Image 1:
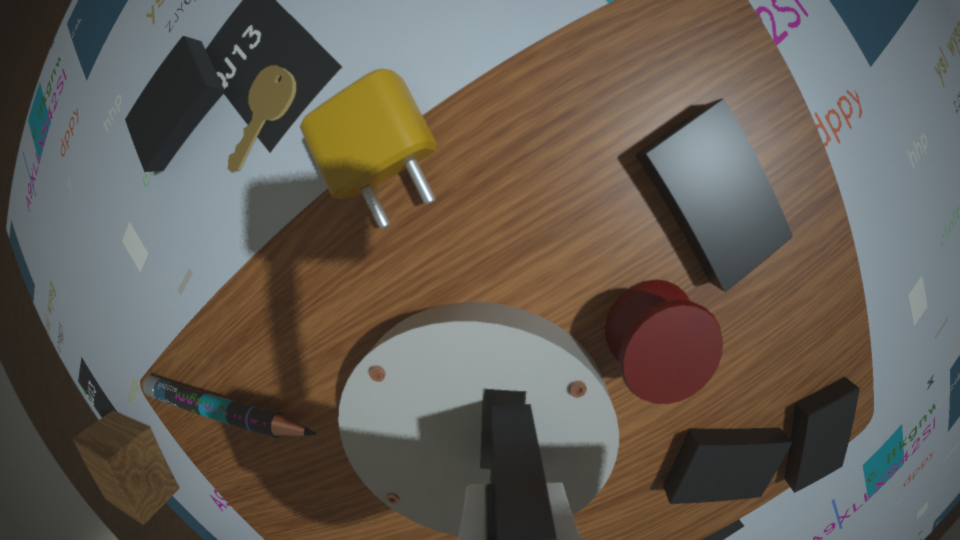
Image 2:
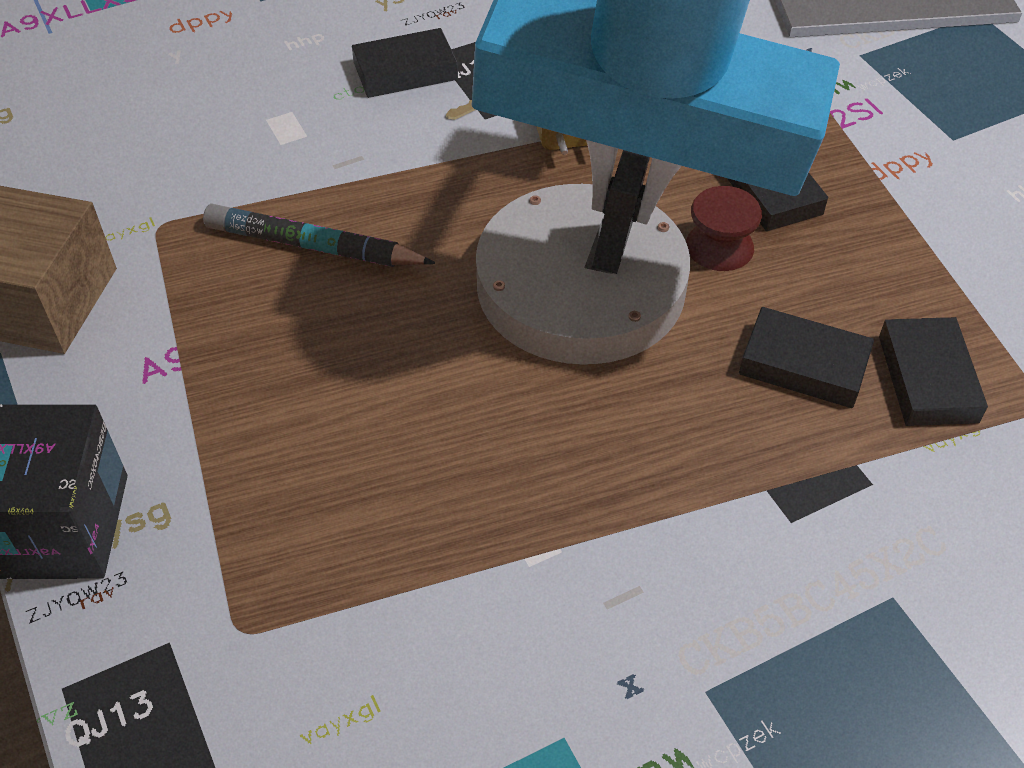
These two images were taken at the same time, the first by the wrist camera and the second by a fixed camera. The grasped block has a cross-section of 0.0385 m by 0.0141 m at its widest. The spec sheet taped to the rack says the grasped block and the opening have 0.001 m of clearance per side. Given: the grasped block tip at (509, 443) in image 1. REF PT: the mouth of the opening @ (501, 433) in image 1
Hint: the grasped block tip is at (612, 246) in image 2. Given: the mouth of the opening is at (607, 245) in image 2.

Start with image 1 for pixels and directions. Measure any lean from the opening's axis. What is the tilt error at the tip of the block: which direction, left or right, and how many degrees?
Left, 6°

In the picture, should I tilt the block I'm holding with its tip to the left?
No

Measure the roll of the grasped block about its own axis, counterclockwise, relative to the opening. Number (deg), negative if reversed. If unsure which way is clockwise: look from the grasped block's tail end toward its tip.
+1

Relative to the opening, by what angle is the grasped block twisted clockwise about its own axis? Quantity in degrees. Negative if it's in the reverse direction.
-1

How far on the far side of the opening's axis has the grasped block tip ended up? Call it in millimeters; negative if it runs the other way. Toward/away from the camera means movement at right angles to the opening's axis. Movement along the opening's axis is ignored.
+3

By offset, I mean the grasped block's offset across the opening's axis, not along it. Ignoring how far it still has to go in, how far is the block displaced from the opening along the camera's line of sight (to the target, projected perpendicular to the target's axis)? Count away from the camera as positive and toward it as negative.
+3 mm

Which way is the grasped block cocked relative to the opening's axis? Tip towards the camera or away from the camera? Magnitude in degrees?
Towards, 1°

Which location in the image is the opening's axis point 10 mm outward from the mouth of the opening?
(500, 449)

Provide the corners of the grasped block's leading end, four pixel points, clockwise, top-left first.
(493, 405), (528, 404), (522, 475), (491, 476)

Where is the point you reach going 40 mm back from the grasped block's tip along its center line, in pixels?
(516, 523)

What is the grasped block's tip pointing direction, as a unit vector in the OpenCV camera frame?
[0.00, -0.26, 0.97]

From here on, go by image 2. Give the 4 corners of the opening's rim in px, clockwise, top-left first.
(602, 218), (630, 224), (612, 274), (584, 268)

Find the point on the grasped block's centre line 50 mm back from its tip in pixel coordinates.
(628, 182)

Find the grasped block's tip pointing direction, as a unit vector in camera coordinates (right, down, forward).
[-0.10, 0.57, 0.81]

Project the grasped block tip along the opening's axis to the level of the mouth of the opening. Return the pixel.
(611, 250)

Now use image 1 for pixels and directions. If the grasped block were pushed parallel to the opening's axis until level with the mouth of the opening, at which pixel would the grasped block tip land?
(509, 438)

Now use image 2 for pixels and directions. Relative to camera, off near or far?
Near
